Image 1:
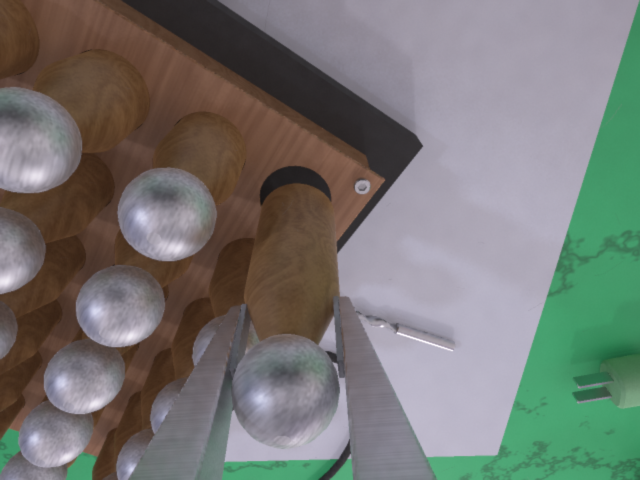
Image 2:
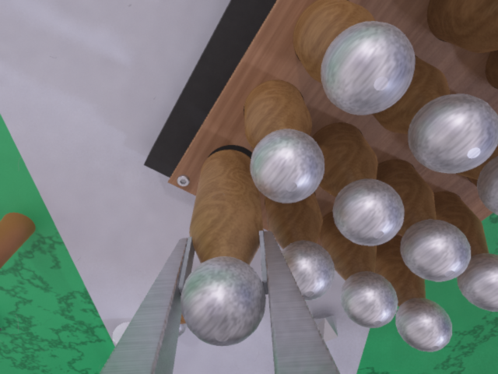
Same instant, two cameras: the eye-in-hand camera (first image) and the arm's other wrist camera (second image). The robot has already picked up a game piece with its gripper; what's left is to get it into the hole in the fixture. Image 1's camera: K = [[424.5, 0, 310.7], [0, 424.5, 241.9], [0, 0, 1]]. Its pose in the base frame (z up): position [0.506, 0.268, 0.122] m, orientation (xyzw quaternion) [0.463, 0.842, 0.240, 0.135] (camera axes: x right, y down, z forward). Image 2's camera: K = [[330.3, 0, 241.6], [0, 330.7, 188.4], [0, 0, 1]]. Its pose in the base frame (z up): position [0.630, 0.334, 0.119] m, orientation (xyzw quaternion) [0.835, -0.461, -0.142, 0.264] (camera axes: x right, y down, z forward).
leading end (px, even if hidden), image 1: [297, 215]
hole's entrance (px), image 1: [295, 199]
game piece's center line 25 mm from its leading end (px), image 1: [294, 263]
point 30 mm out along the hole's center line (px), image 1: [291, 247]
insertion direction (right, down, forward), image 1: [0.00, -0.53, 0.85]
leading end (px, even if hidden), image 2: [229, 175]
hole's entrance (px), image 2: [232, 169]
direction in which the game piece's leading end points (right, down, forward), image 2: [-0.01, -0.52, 0.85]
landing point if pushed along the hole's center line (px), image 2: [229, 165]
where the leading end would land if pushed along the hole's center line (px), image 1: [298, 204]
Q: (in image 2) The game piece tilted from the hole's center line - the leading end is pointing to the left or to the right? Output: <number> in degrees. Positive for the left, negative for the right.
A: 0
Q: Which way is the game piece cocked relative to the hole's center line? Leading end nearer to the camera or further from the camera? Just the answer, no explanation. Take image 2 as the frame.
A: further
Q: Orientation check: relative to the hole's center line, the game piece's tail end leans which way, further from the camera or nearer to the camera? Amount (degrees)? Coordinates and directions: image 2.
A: 4° nearer
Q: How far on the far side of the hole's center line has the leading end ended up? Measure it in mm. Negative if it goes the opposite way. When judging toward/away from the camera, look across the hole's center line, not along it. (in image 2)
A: -1.9
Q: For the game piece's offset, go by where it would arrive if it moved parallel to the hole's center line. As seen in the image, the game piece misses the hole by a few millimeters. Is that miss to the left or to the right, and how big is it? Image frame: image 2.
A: To the left, 1.1 mm
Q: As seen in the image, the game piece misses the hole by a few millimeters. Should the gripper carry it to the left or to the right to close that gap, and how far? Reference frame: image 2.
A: To the right, 1.1 mm
